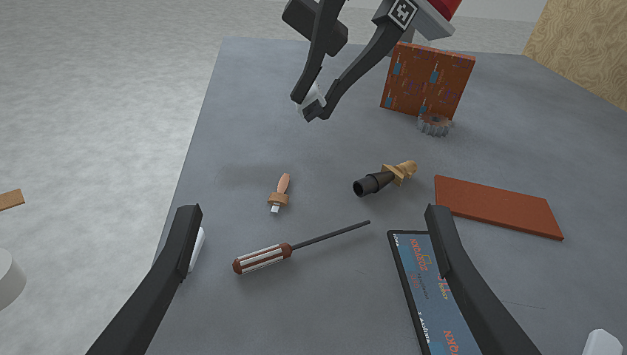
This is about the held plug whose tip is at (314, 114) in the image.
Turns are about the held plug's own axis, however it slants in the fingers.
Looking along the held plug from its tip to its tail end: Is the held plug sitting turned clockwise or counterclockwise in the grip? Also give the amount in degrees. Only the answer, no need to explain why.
clockwise, 19°
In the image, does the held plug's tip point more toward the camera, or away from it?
toward
